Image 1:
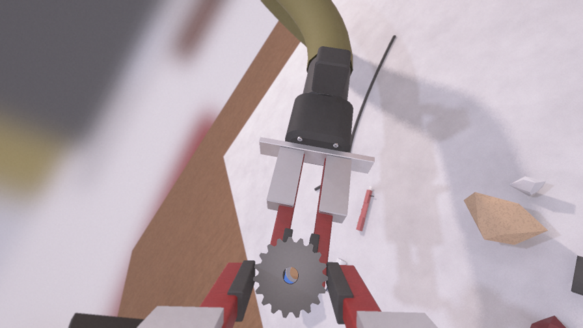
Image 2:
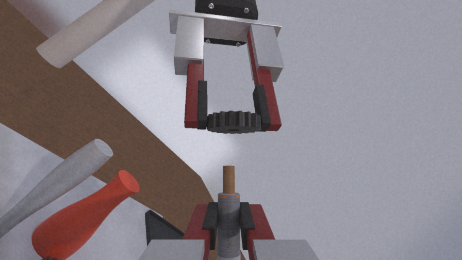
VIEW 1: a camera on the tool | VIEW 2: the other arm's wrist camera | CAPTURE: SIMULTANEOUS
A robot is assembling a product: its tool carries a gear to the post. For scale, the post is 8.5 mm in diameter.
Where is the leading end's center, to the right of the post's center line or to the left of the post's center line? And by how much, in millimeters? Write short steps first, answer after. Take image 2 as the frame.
Leading end at (233, 130), post at (228, 165)
Gap along the axis ≈ 26.1 mm
Pushed straight on, it lands at (233, 165)
Its miss has a component of 5.2 px to the right
Scale that way ≈ 1.39 px/mm
Offset = 5.2 / 1.39 = 3.7 mm
Answer: 3.7 mm right
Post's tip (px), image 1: (296, 272)
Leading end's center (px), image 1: (290, 275)
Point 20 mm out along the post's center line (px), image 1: (297, 273)
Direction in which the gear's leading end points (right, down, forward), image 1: [0.00, 0.38, 0.92]
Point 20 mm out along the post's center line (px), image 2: (228, 138)
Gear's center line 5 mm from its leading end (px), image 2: (233, 123)
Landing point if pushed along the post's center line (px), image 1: (290, 273)
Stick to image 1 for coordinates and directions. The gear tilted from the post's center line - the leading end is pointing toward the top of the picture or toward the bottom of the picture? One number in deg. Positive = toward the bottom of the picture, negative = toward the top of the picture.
2
